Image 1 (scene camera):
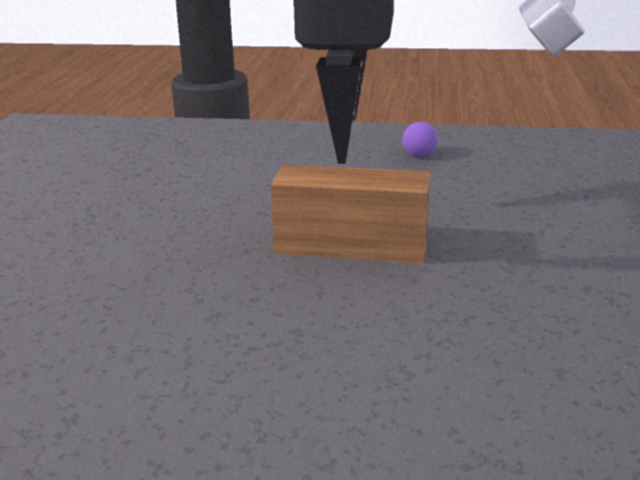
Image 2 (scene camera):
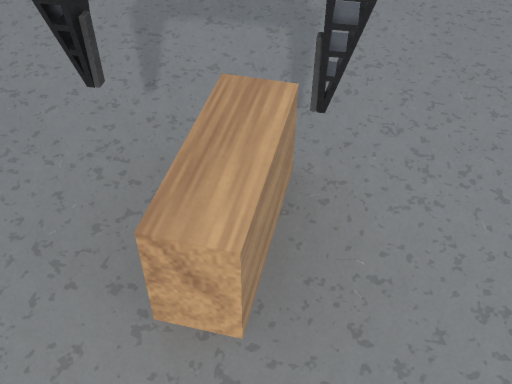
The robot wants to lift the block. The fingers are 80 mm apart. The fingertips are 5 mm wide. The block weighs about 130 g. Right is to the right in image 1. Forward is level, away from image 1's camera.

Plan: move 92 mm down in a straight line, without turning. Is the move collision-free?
No.
